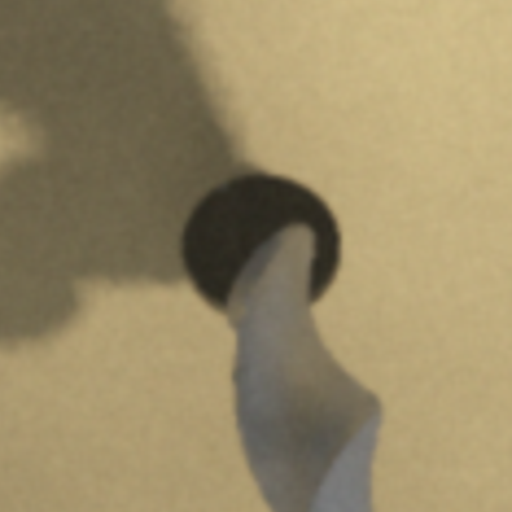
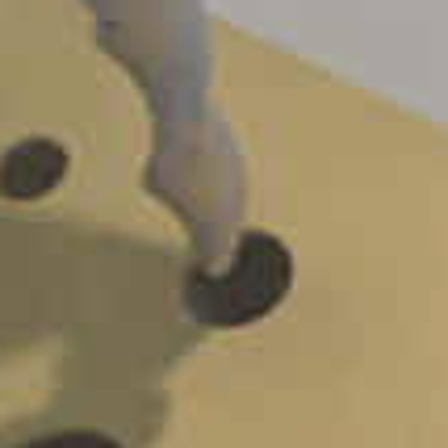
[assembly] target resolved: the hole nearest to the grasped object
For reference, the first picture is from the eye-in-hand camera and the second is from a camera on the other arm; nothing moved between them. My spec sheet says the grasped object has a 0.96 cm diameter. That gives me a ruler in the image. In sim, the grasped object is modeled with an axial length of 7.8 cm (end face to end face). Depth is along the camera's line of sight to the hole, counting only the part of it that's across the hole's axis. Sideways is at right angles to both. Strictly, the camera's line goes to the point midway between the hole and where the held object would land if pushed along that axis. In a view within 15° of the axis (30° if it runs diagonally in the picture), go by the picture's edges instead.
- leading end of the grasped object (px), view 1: [269, 279]
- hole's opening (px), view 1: [261, 250]
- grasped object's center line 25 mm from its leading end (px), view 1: [330, 486]
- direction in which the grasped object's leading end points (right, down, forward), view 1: [-0.17, -0.66, 0.73]
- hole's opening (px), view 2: [236, 277]
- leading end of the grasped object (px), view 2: [210, 236]
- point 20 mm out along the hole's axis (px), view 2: [177, 182]
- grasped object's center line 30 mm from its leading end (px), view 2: [161, 68]
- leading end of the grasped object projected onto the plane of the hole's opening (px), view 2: [231, 269]
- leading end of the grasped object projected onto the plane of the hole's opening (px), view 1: [265, 235]
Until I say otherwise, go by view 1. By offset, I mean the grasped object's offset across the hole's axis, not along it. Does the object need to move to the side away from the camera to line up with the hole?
Yes
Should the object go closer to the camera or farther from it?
Farther
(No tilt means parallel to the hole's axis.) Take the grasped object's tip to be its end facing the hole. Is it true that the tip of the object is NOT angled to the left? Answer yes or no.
no
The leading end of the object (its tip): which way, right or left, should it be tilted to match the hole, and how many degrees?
Right, 6°
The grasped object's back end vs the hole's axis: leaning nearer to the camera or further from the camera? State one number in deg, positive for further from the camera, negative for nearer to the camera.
6
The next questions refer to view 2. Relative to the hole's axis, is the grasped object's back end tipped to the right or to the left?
right
